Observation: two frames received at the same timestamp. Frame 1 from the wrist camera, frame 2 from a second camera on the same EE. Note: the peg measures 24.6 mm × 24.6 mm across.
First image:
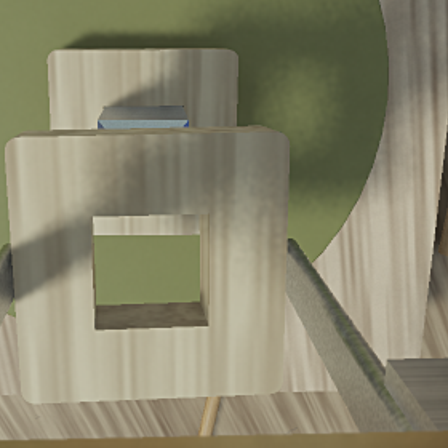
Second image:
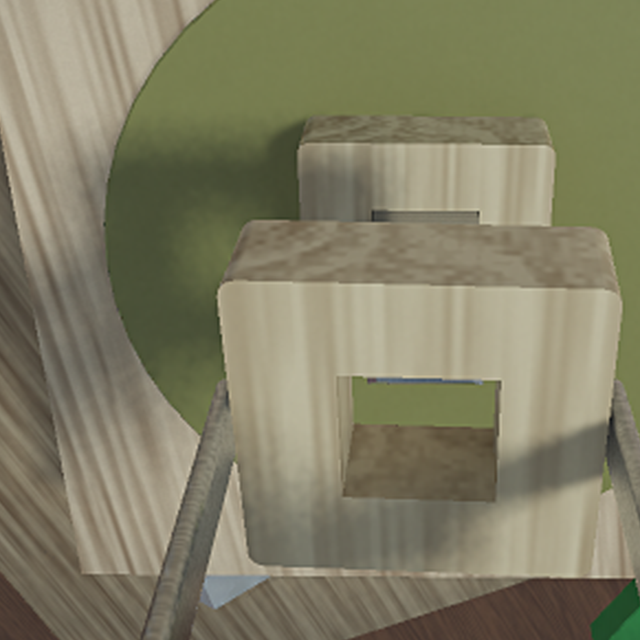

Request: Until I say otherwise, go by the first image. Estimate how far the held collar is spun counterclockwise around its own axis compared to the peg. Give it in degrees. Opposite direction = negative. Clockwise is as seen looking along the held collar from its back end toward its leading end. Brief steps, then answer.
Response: Across its leading end, its midline runs from (22, 256) to (269, 249)
Matched to the peg, that would run from (22, 255) to (269, 250)
So it's rolled about 1° counterclockwise
=> 1
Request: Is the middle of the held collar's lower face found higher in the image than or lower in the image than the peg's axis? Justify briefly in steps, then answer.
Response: Leading end at (147, 253), peg at (143, 166)
Gap along the axis ≈ 31.9 mm
Pushed straight on, it lands at (147, 220)
Its miss has a component of 53.6 px toward the bottom of the picture
Scale that way ≈ 3.56 px/mm
Offset = 53.6 / 3.56 = 15.1 mm
=> Lower
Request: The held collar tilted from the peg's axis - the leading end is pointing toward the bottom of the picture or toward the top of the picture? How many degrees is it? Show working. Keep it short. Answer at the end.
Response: Leading end at (147, 253)
10 mm back along its center line: (149, 263)
If it were straight, that would be at (147, 266)
The difference has a component of 2.4 px toward the top of the picture
At about 4.22 px/mm, that's 2.4 / 4.22 = 0.6 mm
Its back end leans asin(0.6 / 10) = 3° that way, so its leading end points toward the bottom of the picture
=> 3 degrees down
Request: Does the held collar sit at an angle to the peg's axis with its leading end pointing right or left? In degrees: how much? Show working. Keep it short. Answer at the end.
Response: Leading end at (147, 253)
10 mm back along its center line: (149, 263)
If it were straight, that would be at (147, 266)
The difference has a component of 2.0 px right
At about 4.43 px/mm, that's 2.0 / 4.43 = 0.5 mm
Its back end leans asin(0.5 / 10) = 3° that way, so its leading end points left
=> 3 degrees left
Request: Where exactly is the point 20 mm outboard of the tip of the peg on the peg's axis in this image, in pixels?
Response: (143, 181)
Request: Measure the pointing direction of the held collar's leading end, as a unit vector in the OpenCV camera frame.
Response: [-0.06, -0.26, 0.96]
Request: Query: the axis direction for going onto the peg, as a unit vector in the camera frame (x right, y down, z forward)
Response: [-0.02, -0.31, 0.95]
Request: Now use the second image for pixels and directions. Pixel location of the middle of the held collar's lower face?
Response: (423, 369)
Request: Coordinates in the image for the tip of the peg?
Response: (425, 341)
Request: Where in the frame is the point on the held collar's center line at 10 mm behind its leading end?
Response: (420, 407)
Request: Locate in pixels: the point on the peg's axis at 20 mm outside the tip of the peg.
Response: (426, 399)
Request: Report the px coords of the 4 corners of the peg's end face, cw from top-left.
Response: (375, 298), (477, 299), (473, 382), (376, 382)
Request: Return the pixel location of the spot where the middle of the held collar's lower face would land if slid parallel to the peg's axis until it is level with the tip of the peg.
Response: (422, 278)
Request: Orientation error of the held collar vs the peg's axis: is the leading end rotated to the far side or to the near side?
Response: Near side
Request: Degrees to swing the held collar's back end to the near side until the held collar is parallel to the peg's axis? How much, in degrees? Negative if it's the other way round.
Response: 3
